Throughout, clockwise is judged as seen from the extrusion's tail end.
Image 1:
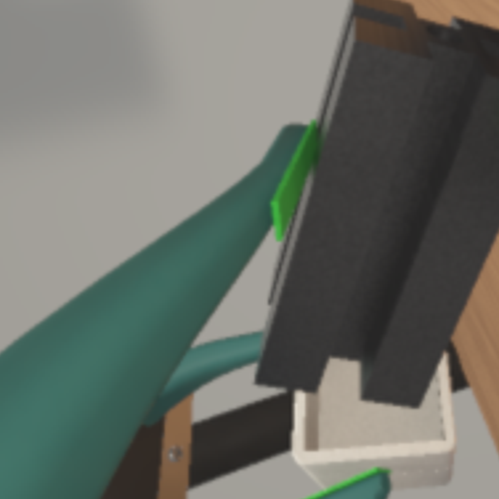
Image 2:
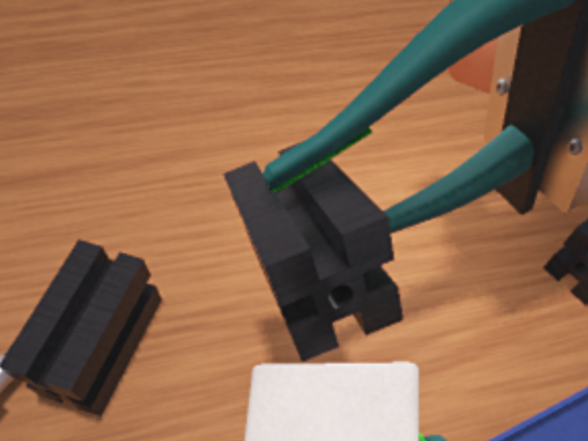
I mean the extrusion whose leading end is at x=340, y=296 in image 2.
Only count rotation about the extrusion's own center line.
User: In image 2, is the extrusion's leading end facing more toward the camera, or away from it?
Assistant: Toward
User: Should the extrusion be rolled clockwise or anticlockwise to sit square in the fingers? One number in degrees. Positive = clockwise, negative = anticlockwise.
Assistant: 5
